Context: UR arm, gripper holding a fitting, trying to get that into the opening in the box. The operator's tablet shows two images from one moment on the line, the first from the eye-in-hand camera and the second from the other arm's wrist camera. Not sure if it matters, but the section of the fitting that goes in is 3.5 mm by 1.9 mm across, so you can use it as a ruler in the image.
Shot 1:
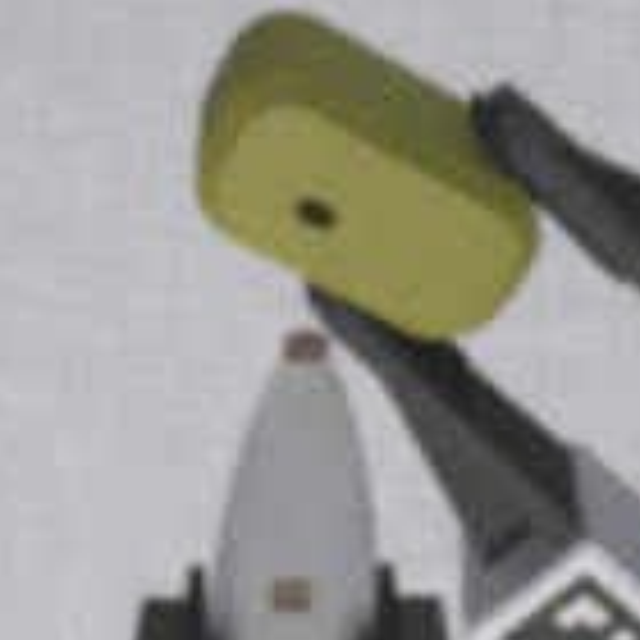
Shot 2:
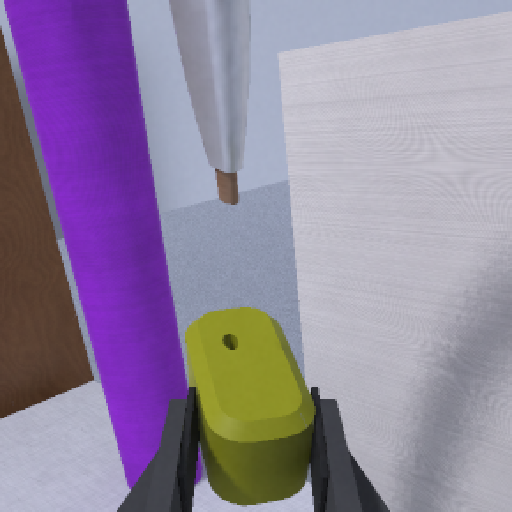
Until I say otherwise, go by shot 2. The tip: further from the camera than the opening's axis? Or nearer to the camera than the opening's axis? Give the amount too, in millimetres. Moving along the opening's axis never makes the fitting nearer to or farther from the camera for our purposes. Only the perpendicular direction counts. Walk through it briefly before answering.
Shot 2: tip at (229, 199), opening at (230, 341)
Shot 1: tip at (306, 340), opening at (315, 214)
Let g be the gap along the axis, d the offset away from shot 2's camera, and s the offset to the right in shot 2
s ≈ 0.0 mm
In shot 2 it looks 18.4 mm out along the axis: 0.79 g + 0.61 d = 18.4
In shot 1 it looks 8.9 mm out along the axis: 0.43 g - 0.61 d - 0.67 s = 8.9
Solving: g = 22.4 mm, d = 1.2 mm
Answer: 1.2 mm further
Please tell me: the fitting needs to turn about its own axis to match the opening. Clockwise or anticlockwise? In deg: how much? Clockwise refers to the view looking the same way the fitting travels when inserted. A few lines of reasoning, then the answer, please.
Across its tip, its midline runs from (223, 202) to (234, 196)
Matched to the opening, that would run from (221, 200) to (236, 198)
So it's rolled about 30° anticlockwise
Answer: 30° clockwise
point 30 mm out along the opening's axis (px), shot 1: (320, 405)
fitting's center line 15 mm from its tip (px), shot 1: (300, 468)
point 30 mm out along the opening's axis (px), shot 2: (228, 143)
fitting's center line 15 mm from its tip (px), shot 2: (216, 74)
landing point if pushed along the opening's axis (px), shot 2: (230, 336)
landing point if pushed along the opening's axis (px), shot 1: (304, 205)
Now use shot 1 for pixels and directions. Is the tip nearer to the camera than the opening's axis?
yes
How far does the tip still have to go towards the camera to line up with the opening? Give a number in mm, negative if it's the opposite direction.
-0.8
